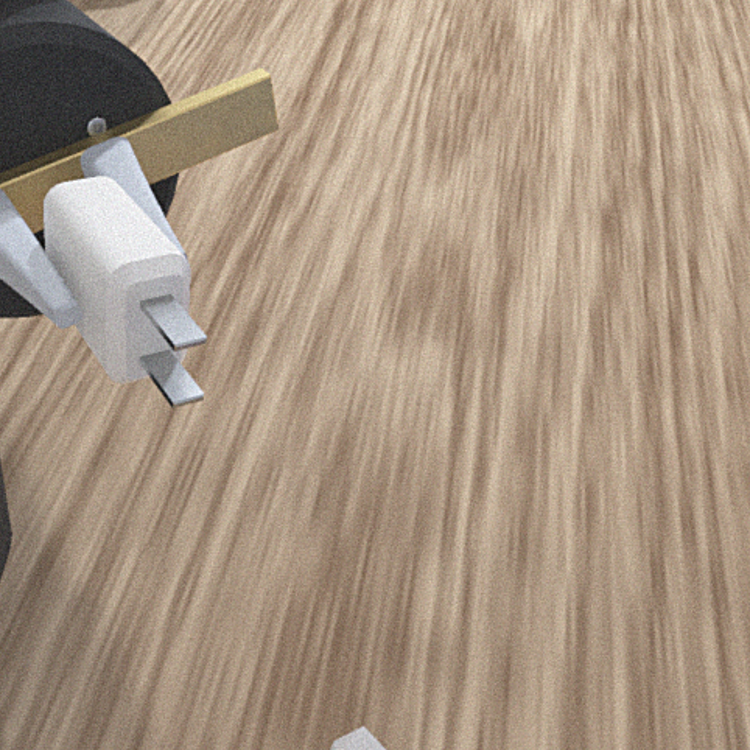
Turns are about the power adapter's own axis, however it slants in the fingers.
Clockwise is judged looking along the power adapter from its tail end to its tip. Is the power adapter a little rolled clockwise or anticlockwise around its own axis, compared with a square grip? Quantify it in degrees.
14° anticlockwise
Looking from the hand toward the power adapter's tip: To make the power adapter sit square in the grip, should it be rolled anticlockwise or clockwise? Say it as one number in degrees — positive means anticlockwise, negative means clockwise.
-14
